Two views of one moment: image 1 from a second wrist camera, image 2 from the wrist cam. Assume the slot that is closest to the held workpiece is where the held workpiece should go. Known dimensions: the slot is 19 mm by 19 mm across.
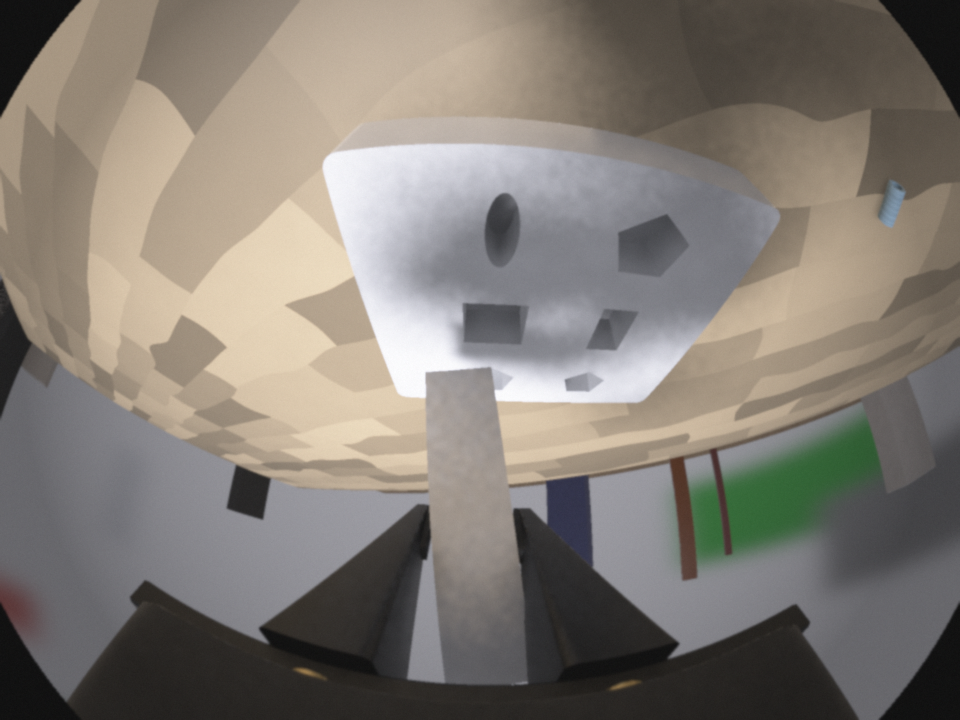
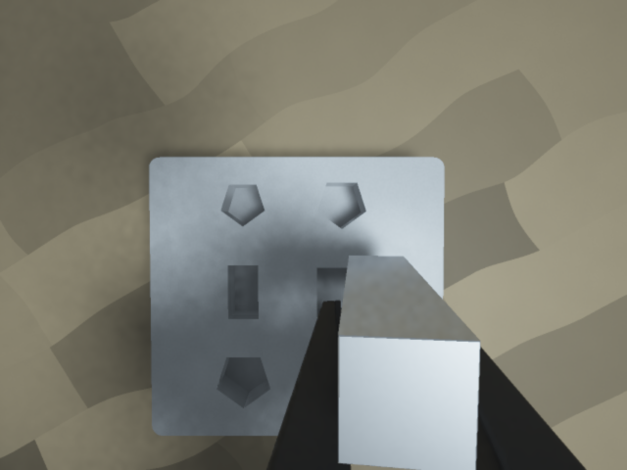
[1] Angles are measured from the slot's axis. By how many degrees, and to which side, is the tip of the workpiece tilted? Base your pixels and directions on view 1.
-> 7.5° to the left
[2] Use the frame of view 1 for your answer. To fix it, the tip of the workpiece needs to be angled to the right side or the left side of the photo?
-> It needs to be angled to the right side.
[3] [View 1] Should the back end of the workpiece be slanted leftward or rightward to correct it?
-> It should be slanted leftward.
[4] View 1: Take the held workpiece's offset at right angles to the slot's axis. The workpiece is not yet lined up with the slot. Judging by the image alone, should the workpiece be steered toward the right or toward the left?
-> Toward the right
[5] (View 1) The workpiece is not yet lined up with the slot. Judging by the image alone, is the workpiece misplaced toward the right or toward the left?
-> Toward the left
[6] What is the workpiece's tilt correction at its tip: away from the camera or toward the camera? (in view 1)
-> The tip needs 3.2° toward the camera.
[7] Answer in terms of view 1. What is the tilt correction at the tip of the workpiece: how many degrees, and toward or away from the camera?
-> 3.2° toward the camera
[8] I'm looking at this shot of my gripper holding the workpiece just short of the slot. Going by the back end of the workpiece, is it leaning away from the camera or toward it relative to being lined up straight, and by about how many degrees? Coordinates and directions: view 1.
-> Toward the camera, 3.2°
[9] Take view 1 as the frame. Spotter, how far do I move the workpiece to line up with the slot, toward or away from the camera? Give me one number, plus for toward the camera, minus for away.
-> +6.7 mm
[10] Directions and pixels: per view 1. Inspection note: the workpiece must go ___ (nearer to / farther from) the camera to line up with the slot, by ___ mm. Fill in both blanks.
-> Nearer to, 6.7 mm
